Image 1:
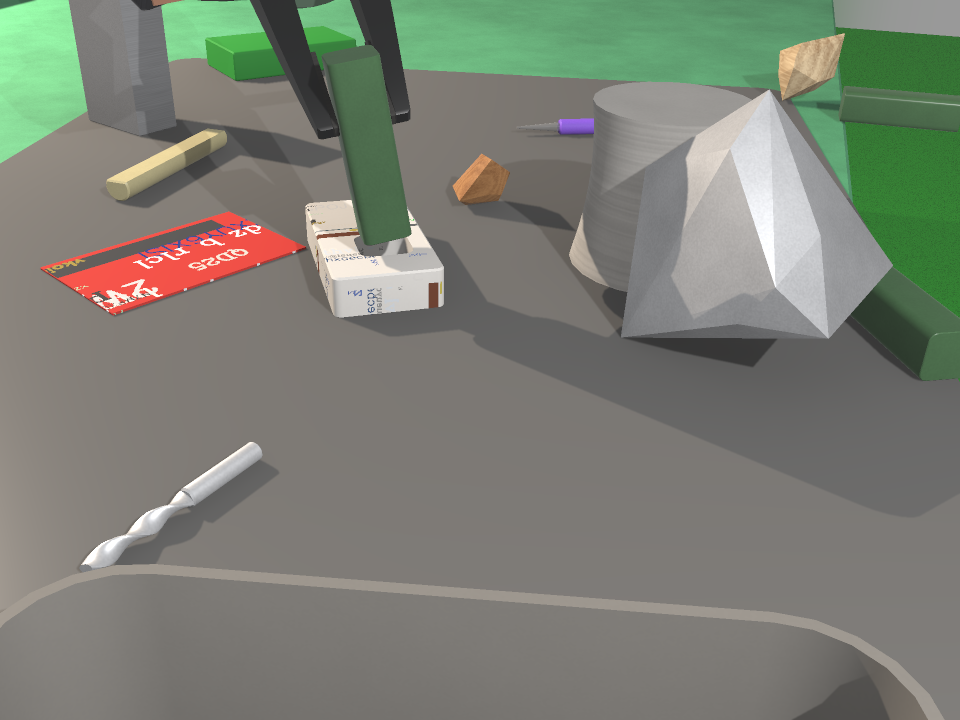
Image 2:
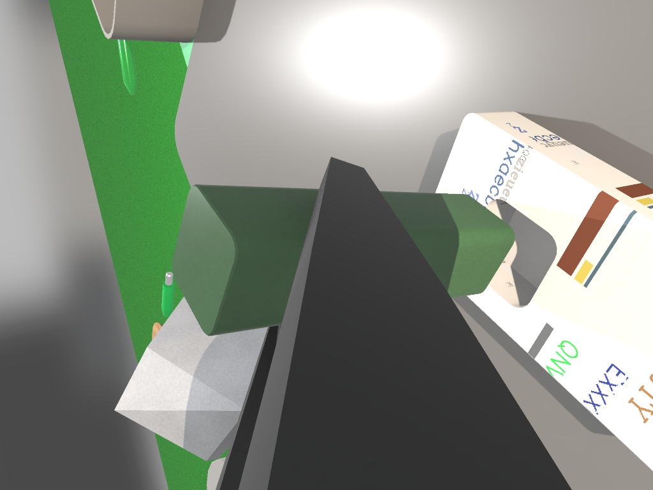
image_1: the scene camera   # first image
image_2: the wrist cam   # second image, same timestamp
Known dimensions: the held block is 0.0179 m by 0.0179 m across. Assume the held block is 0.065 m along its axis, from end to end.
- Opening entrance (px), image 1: (383, 244)
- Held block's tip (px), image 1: (384, 232)
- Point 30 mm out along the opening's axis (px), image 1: (381, 167)
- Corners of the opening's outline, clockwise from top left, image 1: (352, 236), (404, 232), (415, 252), (361, 257)
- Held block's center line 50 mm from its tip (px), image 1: (358, 98)
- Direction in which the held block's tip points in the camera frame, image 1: [0.13, 0.84, 0.52]
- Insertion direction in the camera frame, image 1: [-0.02, 0.87, 0.49]
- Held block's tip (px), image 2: (470, 243)
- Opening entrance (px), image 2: (507, 253)
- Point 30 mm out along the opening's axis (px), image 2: (407, 279)
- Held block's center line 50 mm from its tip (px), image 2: (285, 254)
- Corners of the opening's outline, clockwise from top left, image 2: (492, 192), (563, 243), (522, 315), (461, 261)
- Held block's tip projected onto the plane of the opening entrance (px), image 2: (491, 238)
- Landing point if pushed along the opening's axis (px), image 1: (385, 250)

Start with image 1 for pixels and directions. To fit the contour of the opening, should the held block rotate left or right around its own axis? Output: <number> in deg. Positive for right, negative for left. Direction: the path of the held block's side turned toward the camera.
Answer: 0

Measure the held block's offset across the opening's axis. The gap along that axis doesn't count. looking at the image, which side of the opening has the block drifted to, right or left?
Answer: right

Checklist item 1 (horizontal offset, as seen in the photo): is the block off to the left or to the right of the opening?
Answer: Right

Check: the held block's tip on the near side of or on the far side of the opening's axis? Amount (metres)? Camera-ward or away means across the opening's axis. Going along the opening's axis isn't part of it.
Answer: Near side, 0.0052 m

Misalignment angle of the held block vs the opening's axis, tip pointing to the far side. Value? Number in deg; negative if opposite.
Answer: 1

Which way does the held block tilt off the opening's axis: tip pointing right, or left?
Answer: Right

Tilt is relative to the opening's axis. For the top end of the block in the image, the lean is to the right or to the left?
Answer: left

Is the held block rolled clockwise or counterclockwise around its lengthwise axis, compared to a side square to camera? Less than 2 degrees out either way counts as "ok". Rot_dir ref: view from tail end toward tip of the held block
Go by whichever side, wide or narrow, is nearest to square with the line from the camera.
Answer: Counterclockwise

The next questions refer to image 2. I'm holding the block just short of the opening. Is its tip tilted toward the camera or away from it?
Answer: Away from the camera.

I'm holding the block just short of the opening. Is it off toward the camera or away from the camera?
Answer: It's off away from the camera.

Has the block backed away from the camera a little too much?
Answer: Yes
